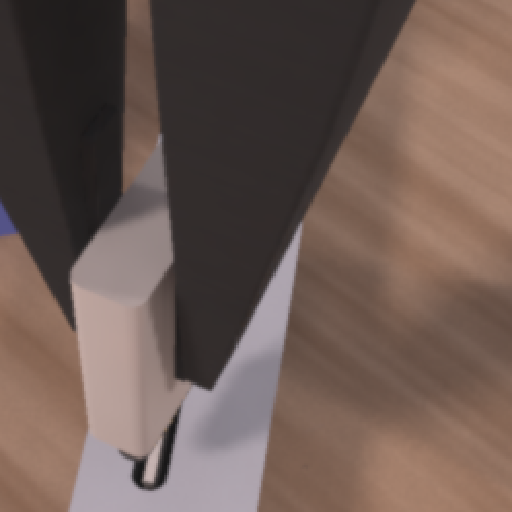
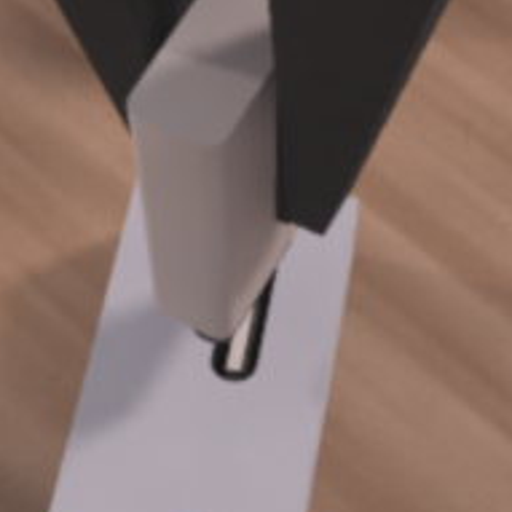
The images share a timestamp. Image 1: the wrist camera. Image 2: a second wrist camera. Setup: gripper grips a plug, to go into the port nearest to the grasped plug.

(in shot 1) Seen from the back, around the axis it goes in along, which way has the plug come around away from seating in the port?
Clockwise
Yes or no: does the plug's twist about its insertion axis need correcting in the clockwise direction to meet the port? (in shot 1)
No
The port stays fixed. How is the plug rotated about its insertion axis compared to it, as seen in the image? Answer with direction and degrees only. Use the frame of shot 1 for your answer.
clockwise 17.7 degrees
